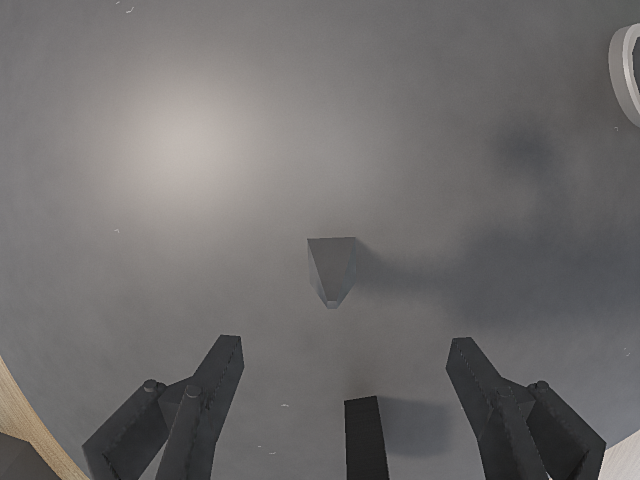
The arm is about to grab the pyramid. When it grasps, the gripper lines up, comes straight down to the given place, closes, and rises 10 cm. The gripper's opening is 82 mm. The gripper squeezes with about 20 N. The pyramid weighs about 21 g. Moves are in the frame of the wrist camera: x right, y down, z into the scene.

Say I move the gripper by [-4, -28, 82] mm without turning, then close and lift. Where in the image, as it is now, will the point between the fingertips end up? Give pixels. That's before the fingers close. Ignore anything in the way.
[331, 267]

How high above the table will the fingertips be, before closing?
14 mm

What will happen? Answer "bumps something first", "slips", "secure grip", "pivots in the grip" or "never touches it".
secure grip

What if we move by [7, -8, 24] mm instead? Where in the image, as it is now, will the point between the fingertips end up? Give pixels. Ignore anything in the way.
[359, 322]

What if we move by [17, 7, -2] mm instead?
[391, 374]
